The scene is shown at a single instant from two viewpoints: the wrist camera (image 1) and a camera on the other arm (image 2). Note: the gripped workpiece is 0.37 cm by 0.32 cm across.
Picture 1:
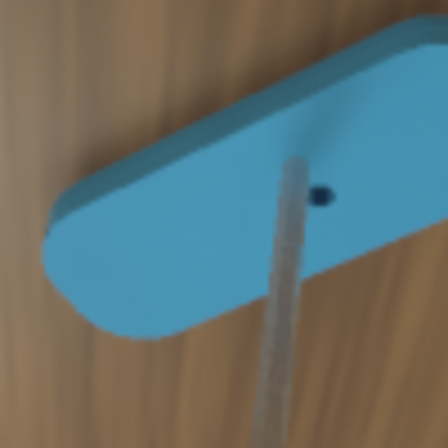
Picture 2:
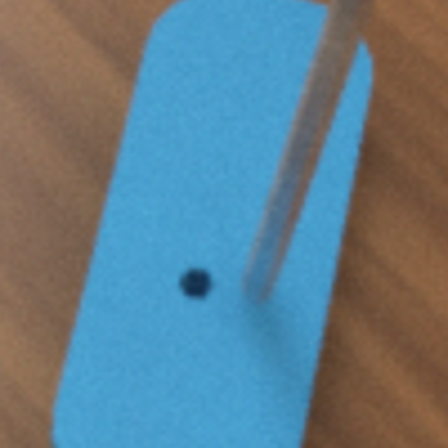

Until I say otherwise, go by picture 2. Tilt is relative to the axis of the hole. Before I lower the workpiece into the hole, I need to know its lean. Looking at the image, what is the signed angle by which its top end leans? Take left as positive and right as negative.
-3°
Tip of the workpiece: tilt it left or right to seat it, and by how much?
Right by 3°
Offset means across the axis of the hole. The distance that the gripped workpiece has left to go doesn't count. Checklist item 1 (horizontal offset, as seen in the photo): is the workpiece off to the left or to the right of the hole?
Right
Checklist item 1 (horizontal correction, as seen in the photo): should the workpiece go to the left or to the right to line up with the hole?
Left
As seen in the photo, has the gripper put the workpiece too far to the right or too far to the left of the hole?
It has put it too far to the right.
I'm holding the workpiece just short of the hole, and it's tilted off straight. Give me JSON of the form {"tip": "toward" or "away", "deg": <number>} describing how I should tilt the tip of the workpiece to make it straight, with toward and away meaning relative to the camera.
{"tip": "away", "deg": 3}
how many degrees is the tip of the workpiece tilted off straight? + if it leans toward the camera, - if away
+3°
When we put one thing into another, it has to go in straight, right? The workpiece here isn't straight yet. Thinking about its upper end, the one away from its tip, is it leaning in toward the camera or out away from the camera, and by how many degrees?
Out away from the camera, 3 degrees.
